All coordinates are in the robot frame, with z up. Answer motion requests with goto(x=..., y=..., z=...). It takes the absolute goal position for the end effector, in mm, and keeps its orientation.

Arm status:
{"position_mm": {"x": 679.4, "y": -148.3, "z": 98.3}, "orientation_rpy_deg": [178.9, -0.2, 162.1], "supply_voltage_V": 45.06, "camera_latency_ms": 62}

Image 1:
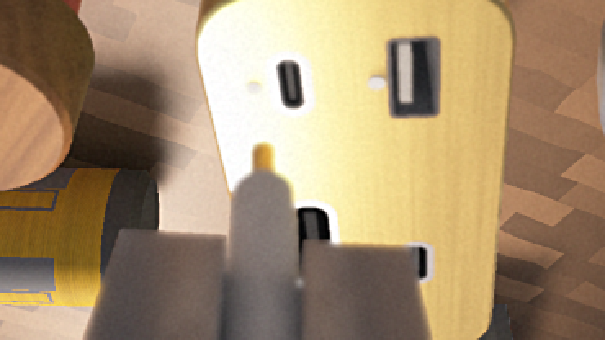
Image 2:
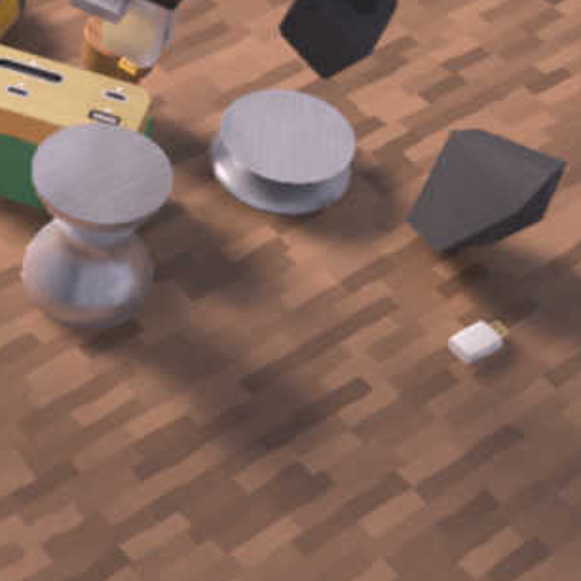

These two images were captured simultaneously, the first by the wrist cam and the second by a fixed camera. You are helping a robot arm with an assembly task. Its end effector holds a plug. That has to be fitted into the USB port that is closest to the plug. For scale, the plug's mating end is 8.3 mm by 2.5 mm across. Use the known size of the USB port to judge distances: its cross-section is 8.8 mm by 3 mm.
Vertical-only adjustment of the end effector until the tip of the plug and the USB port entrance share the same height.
goto(x=679.4, y=-148.3, z=84.5)
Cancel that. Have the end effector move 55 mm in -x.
goto(x=624.4, y=-148.3, z=98.3)
